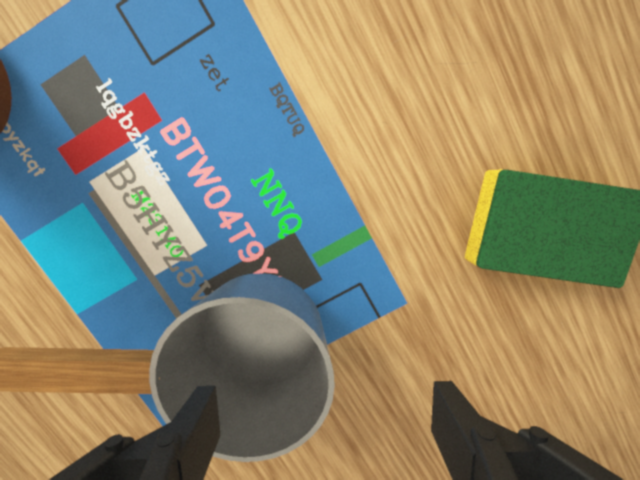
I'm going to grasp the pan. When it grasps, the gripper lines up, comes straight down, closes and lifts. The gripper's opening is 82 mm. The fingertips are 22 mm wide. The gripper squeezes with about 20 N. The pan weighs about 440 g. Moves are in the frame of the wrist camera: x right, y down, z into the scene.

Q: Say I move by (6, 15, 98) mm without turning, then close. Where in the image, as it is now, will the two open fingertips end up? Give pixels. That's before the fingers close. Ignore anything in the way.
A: (271, 356) and (390, 354)

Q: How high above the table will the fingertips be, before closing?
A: 38 mm

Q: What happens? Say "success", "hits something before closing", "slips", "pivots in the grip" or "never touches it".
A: success
